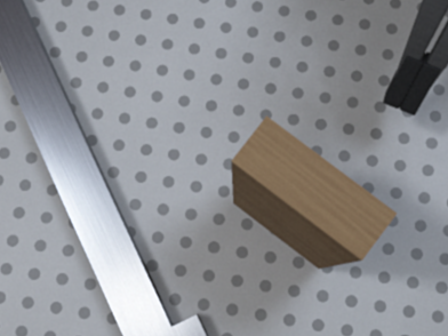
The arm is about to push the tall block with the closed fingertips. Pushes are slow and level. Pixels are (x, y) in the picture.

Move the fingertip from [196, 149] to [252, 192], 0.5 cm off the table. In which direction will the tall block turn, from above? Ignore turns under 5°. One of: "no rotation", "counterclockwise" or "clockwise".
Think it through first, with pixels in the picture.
In the picture, it goes mostly right.
The center of mass is at [297, 207]. Projected to the push's height, it's at [287, 219].
The push's line passes through the center of mass.
Pushing right, through the center of mass, slides it with almost no turn.
Answer: no rotation
